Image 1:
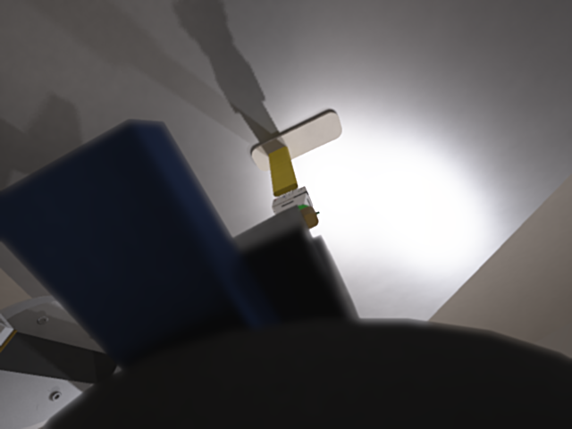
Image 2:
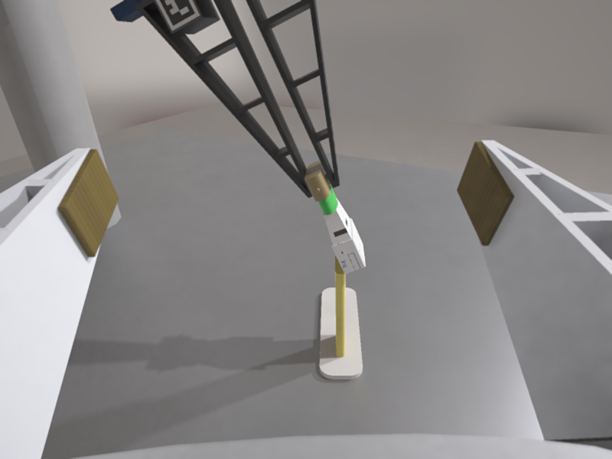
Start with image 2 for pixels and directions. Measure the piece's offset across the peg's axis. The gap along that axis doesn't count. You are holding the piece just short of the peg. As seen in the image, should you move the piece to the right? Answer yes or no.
No
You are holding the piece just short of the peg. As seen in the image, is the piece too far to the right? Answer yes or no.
Yes
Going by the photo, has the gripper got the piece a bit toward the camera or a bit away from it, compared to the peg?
A bit away from the camera, 1.7 mm.
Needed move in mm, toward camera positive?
1.7 mm
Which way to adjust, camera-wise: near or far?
Near.
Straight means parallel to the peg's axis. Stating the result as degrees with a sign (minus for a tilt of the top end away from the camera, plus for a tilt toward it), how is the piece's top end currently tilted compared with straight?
-2°
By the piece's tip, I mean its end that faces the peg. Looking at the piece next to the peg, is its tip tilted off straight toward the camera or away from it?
Its tip is tilted off toward the camera.
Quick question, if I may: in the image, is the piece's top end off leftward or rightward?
It is off 22° leftward.
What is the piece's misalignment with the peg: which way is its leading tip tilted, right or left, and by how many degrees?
Right, 22 degrees
